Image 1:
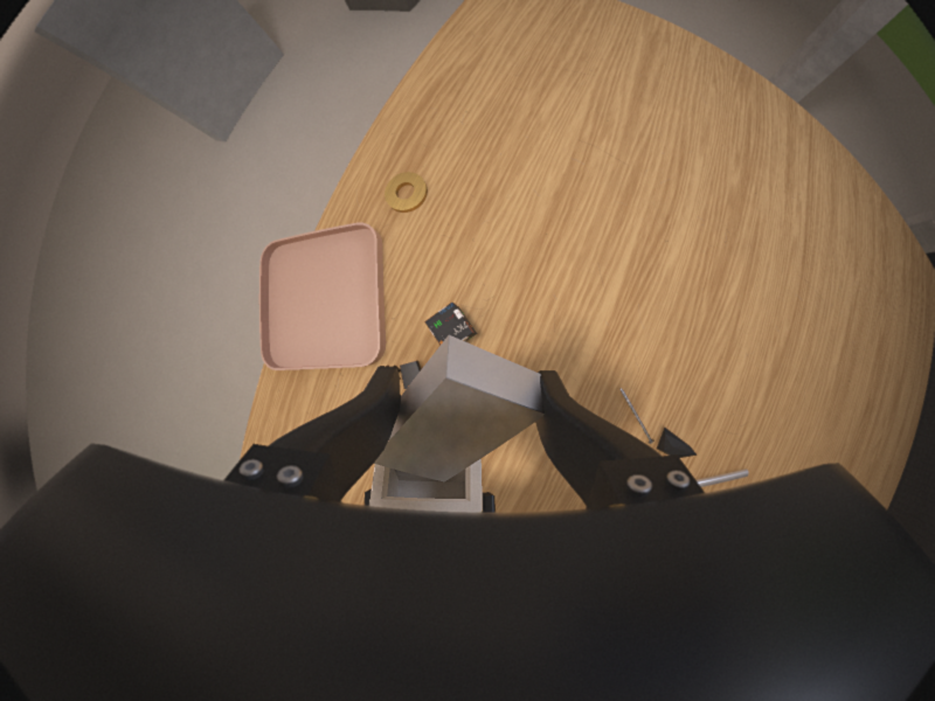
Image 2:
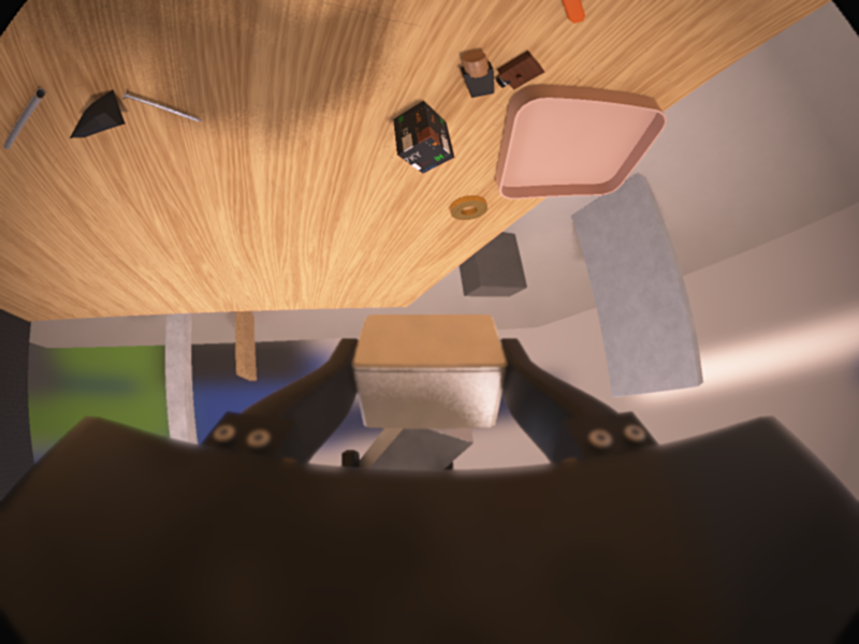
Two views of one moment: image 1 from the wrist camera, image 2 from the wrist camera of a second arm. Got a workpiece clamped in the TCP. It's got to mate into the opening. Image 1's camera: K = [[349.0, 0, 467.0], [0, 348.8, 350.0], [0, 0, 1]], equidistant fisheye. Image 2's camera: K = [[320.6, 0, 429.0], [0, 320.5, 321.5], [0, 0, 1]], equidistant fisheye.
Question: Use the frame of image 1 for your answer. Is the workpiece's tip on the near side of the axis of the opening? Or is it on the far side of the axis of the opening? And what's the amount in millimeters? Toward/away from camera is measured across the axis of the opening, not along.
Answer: 4.6 mm to the far side

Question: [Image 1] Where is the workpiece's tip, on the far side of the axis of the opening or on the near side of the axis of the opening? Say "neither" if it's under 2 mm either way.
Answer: far side

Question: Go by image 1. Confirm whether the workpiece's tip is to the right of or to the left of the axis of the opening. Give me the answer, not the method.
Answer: left

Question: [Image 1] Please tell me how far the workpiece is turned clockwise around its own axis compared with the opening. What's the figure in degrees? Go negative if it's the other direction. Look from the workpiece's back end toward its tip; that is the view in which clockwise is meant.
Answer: 1

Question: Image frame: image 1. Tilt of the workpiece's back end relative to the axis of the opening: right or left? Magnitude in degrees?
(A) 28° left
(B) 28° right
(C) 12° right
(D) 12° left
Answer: B

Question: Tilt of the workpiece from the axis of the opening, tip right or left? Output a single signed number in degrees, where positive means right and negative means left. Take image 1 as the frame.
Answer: -28
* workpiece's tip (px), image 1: (409,456)
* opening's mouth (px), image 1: (426,478)
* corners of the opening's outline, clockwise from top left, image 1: (389,459), (465,461), (465,497), (386,494)
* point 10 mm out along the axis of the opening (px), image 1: (424,470)
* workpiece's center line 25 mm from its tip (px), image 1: (438,431)
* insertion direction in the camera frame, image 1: [-0.02, 0.67, 0.74]
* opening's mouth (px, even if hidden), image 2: (429,399)
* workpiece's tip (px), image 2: (442,420)
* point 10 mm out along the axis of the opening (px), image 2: (429,416)
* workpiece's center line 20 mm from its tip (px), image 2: (419,443)
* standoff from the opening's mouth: 16.2 mm
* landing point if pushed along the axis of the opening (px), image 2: (443,393)
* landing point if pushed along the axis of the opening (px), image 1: (414,471)
